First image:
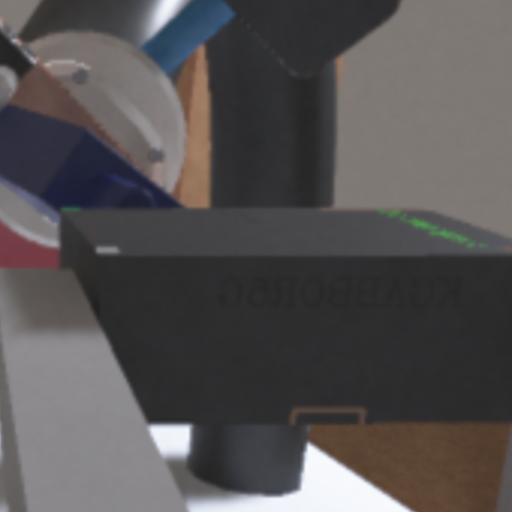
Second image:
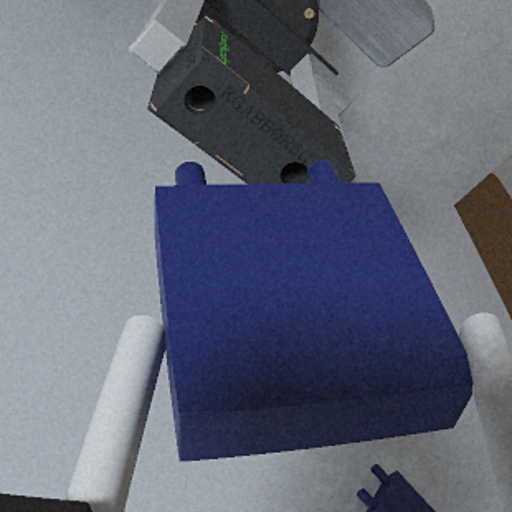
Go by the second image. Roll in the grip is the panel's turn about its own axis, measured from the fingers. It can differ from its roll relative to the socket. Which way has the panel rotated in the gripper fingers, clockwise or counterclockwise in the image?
Clockwise

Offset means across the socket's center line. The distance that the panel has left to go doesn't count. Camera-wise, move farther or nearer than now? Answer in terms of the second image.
Nearer

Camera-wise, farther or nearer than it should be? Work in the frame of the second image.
Farther

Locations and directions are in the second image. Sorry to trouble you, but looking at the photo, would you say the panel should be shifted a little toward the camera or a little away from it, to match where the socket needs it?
toward

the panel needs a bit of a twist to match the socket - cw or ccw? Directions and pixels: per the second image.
cw

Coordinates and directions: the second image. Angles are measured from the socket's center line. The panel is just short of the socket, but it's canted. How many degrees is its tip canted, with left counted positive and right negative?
+7.2°

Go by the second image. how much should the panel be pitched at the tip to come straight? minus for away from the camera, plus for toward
-6.3°

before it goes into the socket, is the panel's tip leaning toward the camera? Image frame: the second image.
yes

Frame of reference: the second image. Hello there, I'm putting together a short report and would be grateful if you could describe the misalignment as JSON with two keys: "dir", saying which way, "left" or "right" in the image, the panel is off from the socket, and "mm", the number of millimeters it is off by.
{"dir": "right", "mm": 1.3}

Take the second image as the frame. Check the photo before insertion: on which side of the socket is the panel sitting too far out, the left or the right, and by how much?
The right, 1.3 mm
